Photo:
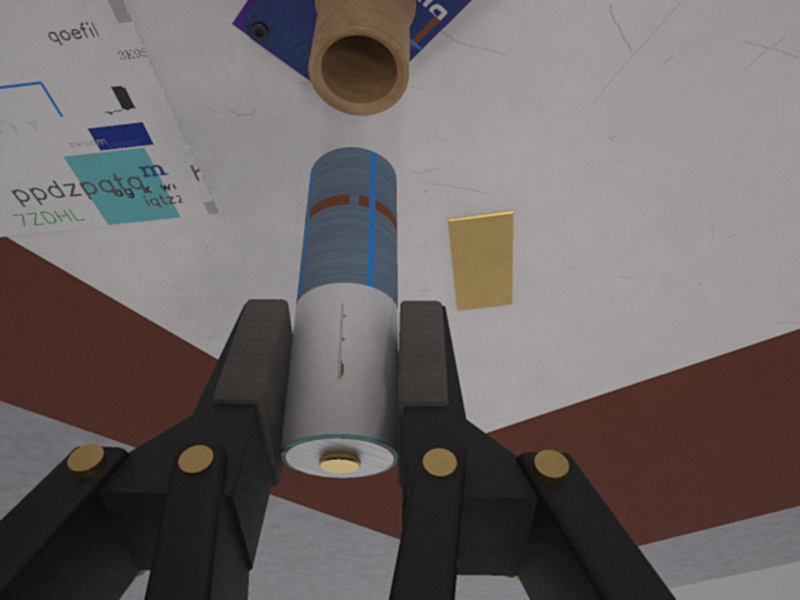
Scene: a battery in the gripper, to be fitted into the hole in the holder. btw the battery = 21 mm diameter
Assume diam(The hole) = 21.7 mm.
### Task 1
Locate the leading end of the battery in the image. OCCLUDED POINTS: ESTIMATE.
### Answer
(353, 179)

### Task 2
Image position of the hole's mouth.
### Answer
(358, 75)

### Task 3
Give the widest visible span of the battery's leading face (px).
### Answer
87 px

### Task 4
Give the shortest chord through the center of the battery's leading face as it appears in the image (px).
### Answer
63 px

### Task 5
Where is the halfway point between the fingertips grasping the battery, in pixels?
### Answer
(347, 344)

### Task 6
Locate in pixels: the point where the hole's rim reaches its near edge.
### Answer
(362, 39)

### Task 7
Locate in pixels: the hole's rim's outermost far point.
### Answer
(356, 107)

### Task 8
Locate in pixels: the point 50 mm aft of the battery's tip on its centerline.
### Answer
(344, 360)

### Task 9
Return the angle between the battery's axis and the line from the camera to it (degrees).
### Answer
44 deg

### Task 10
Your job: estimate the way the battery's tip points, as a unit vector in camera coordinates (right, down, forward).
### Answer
[-0.01, -0.82, 0.58]

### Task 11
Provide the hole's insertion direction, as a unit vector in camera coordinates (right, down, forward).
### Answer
[0.02, -0.81, 0.59]

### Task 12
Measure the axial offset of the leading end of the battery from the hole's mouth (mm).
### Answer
41.7 mm

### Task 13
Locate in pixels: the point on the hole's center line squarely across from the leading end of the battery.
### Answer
(349, 177)

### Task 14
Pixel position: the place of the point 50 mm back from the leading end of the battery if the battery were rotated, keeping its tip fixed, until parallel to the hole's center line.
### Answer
(338, 358)

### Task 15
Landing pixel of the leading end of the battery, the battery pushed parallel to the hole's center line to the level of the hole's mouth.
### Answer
(362, 77)

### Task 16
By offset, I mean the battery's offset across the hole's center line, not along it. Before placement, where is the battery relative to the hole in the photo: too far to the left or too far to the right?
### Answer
It's too far to the right.

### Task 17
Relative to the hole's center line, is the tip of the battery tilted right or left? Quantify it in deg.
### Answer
Left, 2 deg

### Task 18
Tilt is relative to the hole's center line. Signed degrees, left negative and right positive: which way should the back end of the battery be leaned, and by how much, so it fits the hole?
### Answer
-2°

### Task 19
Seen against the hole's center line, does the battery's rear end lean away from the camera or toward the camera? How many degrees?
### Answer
Away, 1 deg
